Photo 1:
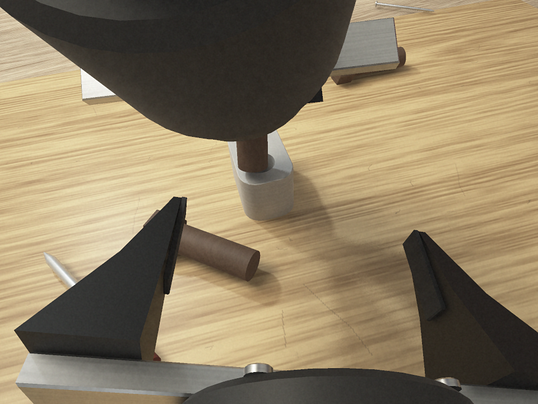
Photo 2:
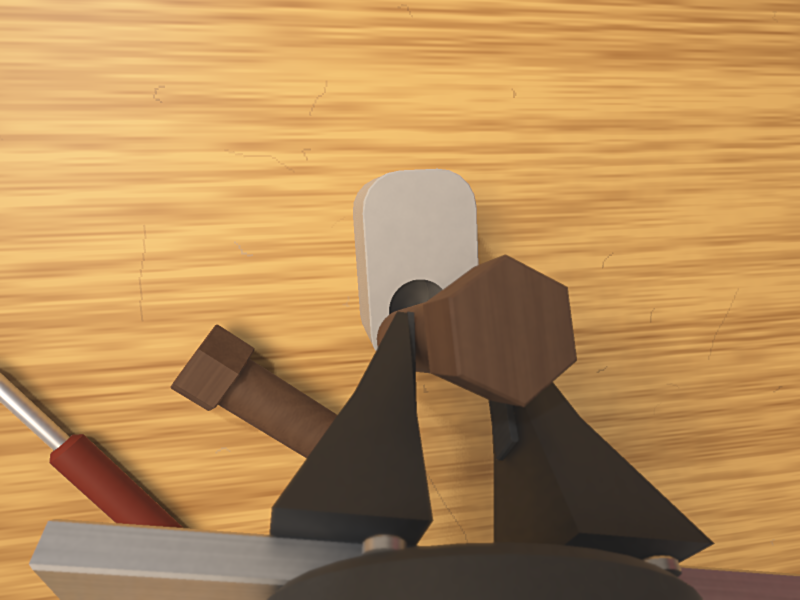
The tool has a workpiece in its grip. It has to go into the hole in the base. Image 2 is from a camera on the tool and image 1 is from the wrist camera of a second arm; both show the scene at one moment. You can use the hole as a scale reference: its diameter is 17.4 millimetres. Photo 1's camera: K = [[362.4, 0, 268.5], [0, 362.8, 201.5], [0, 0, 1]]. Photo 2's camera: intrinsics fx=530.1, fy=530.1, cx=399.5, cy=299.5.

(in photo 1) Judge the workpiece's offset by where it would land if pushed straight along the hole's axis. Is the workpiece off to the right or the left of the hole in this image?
The left

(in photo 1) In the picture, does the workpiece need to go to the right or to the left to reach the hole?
It needs to go to the right.

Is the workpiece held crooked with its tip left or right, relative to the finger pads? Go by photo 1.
Left

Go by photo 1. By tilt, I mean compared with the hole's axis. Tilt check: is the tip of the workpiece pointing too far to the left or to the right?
left

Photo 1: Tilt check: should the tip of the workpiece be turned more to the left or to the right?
right

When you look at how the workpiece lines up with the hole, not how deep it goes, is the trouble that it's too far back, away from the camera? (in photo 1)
No

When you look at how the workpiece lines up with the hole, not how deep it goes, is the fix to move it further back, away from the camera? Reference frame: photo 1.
Yes

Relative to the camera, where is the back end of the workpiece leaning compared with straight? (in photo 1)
Away from the camera
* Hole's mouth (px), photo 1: [259, 162]
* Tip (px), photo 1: [253, 165]
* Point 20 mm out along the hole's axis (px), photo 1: [256, 134]
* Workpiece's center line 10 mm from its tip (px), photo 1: [252, 148]
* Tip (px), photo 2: [406, 339]
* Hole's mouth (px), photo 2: [419, 310]
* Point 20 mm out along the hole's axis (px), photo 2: [436, 325]
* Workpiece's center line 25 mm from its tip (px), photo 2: [437, 336]
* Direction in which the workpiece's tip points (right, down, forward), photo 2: [-0.26, 0.10, 0.96]
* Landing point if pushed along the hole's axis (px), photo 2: [403, 335]
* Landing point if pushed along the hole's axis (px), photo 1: [253, 172]
